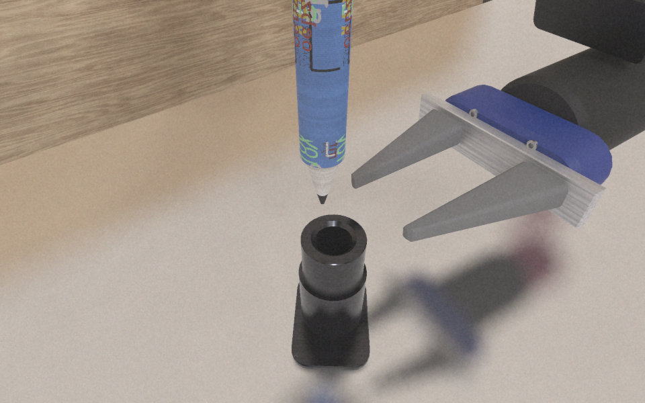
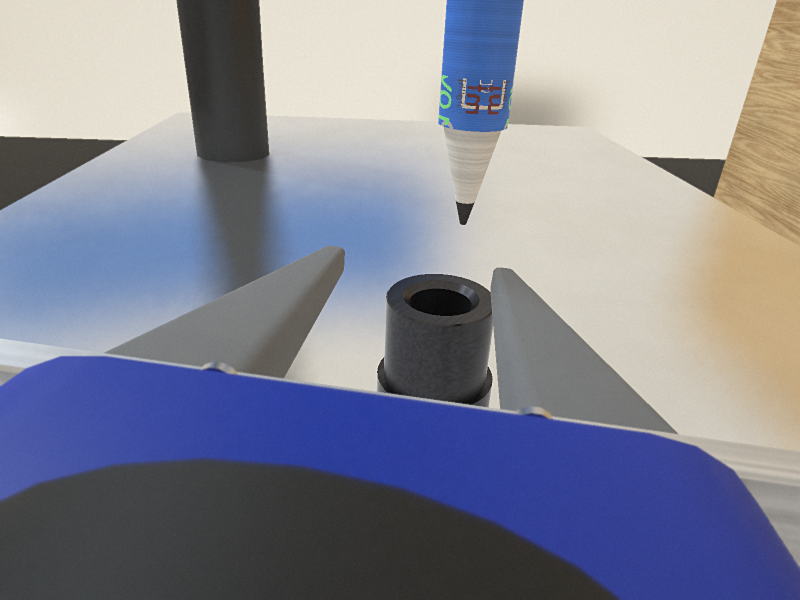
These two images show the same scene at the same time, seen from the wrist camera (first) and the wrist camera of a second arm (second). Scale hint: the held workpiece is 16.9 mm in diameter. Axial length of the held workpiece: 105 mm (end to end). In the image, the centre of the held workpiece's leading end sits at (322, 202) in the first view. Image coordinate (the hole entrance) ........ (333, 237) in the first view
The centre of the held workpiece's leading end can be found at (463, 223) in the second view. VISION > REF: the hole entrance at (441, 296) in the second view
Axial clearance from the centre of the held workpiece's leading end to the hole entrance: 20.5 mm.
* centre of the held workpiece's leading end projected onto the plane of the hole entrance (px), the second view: (456, 292)
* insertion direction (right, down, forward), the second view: [-0.04, 0.88, 0.47]
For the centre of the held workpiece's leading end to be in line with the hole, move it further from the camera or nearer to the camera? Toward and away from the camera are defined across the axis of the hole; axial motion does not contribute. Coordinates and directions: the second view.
nearer
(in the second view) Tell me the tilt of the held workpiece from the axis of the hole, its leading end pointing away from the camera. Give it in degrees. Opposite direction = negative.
0
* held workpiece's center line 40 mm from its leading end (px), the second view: (479, 60)
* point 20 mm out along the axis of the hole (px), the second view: (446, 229)
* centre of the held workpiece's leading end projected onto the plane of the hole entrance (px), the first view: (322, 234)
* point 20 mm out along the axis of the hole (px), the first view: (334, 206)
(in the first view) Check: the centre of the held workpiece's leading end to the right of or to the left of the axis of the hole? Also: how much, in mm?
left, 5 mm
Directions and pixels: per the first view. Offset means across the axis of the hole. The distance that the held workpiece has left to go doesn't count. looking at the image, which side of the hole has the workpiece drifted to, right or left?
left
